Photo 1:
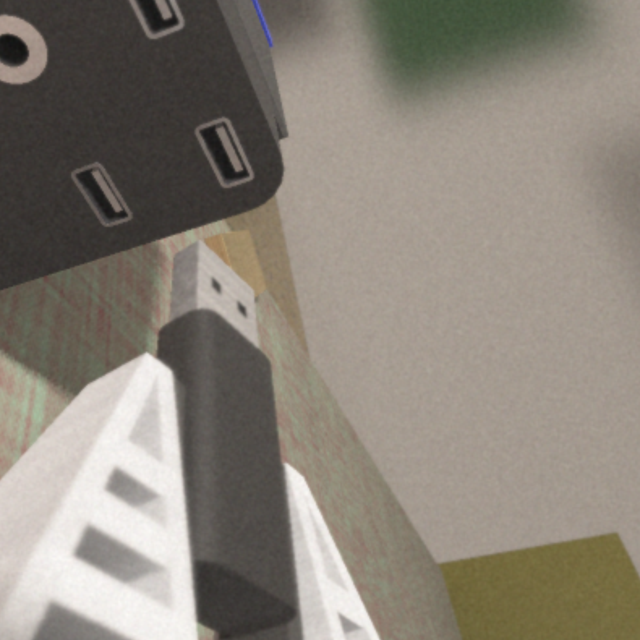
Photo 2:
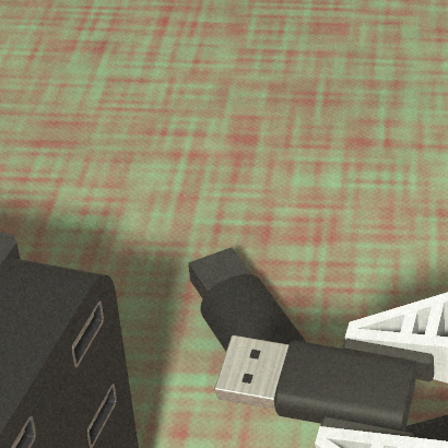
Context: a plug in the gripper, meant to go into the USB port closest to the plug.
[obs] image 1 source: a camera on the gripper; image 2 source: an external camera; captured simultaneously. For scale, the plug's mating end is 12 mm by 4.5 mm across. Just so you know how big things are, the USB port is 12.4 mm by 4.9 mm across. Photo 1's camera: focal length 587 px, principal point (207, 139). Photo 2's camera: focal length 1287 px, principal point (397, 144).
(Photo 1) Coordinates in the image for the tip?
(214, 272)

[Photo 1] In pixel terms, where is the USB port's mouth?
(225, 154)

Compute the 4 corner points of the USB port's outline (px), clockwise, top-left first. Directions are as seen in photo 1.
(198, 130), (225, 120), (250, 176), (225, 185)

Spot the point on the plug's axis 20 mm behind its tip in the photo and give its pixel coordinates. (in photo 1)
(216, 410)

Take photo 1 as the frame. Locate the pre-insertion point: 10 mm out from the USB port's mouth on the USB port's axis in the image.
(226, 187)

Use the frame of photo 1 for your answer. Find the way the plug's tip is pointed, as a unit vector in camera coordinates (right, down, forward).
[0.00, -0.53, 0.85]

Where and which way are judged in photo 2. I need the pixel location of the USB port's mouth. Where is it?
(88, 333)

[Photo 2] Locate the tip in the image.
(224, 366)

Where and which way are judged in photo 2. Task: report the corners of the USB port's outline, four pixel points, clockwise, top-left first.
(99, 303), (102, 320), (76, 364), (73, 347)

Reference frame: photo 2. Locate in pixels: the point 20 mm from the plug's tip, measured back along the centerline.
(324, 384)

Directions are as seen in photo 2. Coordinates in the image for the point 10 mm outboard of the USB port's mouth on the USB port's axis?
(135, 342)

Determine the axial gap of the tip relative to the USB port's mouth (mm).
28.0

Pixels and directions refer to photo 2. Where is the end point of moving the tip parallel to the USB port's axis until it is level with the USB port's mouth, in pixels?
(89, 340)

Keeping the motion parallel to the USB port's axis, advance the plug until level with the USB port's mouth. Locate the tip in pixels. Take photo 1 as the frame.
(214, 157)

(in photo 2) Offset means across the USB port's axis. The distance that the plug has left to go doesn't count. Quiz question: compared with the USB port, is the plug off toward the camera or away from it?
Away from it

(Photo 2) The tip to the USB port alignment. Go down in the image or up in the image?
up

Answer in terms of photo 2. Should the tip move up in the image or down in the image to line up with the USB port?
up

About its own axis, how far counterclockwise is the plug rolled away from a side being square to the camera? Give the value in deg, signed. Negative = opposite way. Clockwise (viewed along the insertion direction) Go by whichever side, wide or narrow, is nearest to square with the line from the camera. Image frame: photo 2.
-25.8

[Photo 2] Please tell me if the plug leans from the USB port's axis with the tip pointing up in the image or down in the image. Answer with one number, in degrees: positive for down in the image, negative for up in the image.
0.8

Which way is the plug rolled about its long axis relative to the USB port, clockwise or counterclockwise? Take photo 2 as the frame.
counterclockwise

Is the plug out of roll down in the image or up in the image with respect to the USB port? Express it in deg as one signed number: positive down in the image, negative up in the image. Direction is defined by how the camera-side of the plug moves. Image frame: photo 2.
15.7
